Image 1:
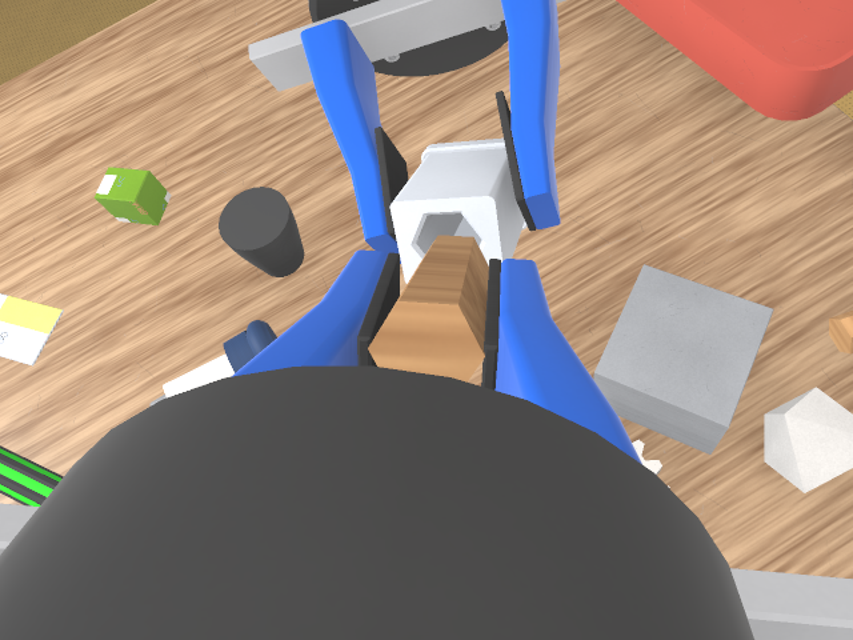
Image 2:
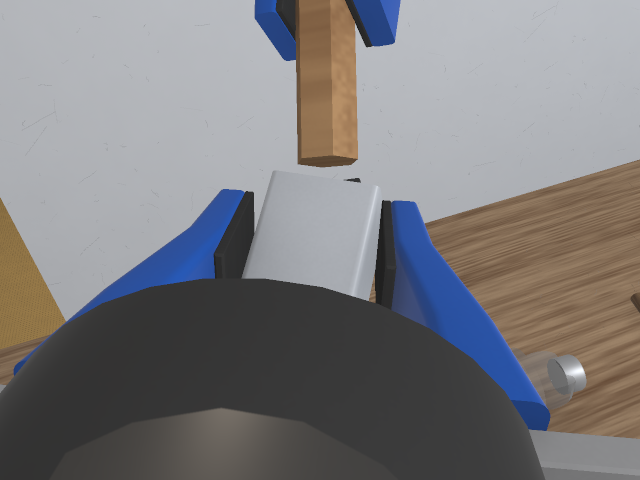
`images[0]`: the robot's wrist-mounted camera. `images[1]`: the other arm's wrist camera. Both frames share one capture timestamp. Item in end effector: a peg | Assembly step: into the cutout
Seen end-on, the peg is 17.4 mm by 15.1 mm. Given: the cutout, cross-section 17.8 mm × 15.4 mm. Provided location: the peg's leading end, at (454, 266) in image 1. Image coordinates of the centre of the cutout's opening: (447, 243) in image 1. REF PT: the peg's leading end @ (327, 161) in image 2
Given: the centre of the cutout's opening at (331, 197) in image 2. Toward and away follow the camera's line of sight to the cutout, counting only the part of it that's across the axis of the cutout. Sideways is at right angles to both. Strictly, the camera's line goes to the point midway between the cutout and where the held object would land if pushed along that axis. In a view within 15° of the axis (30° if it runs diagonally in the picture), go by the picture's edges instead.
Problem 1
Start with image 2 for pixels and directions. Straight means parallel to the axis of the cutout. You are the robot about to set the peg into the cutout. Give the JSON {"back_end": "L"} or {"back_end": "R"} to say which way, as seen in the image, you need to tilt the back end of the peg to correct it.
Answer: {"back_end": "R"}

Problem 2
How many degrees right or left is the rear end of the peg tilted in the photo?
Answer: 15° left.

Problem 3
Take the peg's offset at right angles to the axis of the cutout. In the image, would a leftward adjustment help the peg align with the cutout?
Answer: No

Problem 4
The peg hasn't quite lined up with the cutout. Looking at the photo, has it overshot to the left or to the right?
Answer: It has overshot to the left.

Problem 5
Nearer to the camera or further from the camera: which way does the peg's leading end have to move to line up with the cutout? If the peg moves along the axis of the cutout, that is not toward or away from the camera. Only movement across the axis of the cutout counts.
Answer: nearer

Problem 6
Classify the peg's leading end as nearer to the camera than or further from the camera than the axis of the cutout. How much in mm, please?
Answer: further, 2 mm

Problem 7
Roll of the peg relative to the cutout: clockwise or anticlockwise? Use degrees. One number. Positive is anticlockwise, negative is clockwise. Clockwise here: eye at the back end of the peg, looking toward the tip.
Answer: -9

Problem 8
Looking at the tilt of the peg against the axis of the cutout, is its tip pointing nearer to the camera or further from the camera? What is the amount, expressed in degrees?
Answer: further, 14 deg

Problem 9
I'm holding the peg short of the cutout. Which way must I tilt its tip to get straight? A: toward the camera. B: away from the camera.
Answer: A

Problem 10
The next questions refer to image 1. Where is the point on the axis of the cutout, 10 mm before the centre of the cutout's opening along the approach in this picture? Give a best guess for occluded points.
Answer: (438, 261)

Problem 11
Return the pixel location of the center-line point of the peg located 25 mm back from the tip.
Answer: (447, 287)

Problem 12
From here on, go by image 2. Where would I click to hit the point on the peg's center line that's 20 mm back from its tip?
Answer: (325, 89)

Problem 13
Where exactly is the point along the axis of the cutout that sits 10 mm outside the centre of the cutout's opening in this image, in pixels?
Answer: (340, 163)

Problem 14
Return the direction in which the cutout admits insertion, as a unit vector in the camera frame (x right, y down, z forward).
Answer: [-0.23, 0.93, -0.30]

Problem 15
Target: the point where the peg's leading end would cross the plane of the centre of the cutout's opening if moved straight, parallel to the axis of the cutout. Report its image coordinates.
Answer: (318, 197)

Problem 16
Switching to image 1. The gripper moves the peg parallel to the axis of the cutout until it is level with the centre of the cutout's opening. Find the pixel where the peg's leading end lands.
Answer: (463, 247)

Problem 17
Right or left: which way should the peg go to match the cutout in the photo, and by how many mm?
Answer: Left, 4 mm

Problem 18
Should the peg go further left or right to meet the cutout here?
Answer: left
